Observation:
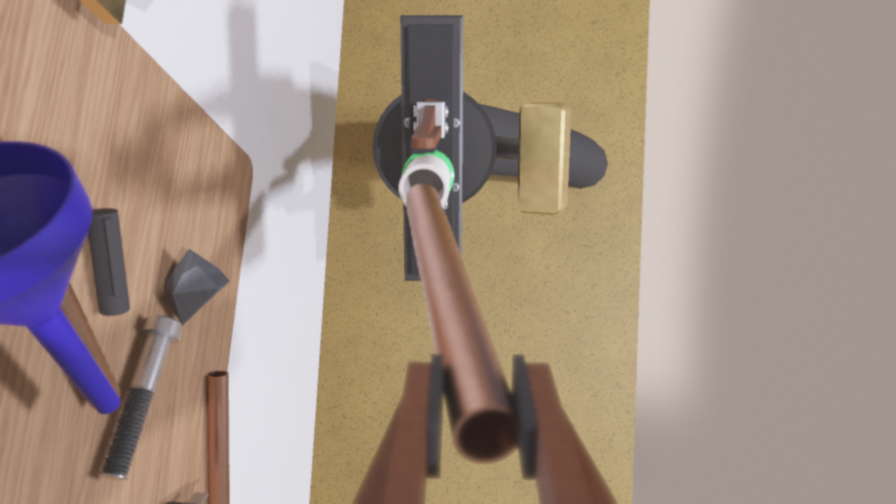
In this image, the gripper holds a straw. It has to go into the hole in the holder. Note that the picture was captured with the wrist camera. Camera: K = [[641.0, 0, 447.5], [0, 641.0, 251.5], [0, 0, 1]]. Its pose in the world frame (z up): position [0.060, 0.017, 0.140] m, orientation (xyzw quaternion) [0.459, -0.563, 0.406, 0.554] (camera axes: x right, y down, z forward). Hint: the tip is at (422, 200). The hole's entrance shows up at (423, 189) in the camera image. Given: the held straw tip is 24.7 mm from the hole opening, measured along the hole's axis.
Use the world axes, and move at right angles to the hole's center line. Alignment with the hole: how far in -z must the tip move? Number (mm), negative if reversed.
0.8
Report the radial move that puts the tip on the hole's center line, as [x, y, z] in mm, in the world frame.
[-0.4, 0.0, -0.8]
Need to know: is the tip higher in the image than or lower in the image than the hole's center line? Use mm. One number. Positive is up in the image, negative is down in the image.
0.4
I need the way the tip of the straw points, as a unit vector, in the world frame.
[0.13, -0.97, -0.19]
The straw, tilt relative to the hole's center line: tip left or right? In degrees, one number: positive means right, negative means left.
-7.8
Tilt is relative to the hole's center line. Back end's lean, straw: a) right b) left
a
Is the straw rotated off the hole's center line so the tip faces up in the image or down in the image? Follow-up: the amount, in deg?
7.7 deg up
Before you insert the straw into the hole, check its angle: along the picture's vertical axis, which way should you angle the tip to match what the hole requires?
Down
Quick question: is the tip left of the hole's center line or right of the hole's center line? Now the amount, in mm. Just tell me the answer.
0.8 mm right
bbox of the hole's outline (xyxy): [403, 168, 444, 209]
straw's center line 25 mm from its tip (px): (429, 226)
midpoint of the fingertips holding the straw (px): (477, 376)
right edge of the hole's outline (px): (444, 189)
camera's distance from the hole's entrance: 23.1 cm
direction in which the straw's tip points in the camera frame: [-0.12, -0.38, 0.92]
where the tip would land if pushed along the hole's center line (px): (426, 188)
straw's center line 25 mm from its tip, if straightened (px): (417, 215)
